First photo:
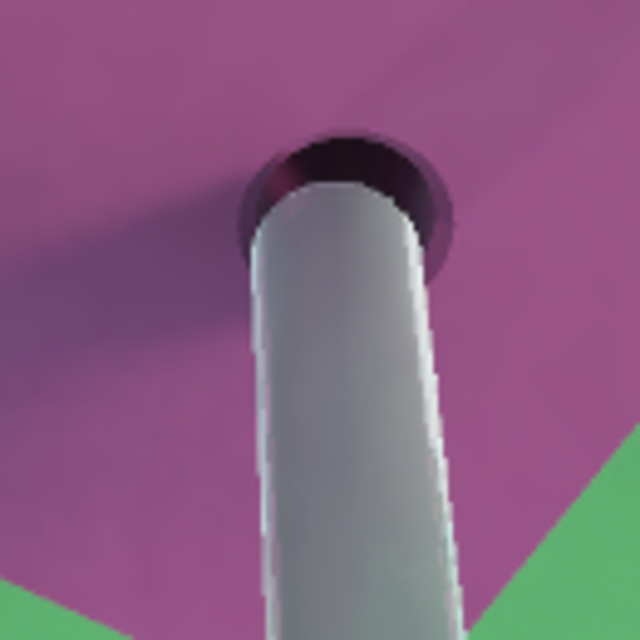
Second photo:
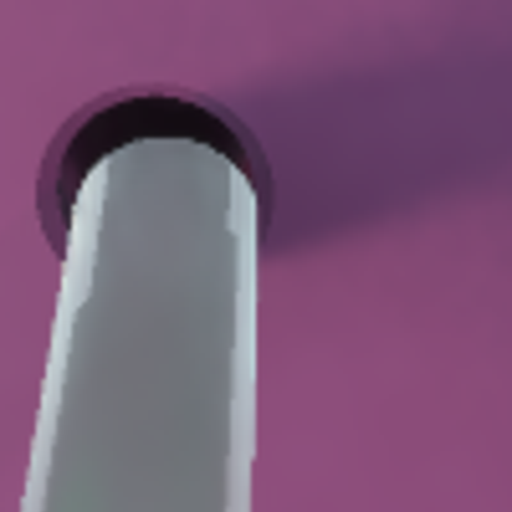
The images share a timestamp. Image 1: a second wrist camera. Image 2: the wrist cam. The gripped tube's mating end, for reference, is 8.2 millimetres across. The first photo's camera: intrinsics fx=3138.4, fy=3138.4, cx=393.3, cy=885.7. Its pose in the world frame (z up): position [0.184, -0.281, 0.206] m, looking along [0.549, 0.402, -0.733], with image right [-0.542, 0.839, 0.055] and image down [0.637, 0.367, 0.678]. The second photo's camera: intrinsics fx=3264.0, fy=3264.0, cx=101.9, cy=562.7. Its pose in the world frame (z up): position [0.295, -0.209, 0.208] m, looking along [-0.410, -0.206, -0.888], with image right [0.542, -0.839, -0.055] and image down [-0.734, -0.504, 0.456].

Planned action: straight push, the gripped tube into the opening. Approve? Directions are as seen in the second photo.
No. Shift the gripped tube 0.6 mm to the left. Then guide it straight in.
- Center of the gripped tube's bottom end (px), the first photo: (334, 248)
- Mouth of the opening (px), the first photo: (346, 227)
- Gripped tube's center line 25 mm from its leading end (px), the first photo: (359, 559)
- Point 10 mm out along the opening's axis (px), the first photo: (355, 339)
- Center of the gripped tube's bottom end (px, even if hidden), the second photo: (167, 217)
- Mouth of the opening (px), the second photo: (154, 197)
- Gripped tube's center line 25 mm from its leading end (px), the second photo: (142, 460)
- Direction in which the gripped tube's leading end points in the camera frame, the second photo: [0.05, -0.46, 0.89]
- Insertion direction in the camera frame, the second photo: [0.05, -0.46, 0.89]
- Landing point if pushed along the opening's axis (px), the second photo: (168, 200)
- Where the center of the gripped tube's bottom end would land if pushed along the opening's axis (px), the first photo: (333, 225)
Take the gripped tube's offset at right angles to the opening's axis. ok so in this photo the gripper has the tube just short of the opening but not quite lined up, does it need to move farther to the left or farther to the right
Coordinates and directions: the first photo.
farther to the right
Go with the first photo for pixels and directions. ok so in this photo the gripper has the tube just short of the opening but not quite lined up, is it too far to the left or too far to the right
too far to the left
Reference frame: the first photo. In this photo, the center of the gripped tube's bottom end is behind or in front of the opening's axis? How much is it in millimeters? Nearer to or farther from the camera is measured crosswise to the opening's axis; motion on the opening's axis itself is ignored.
In front, 0.2 mm
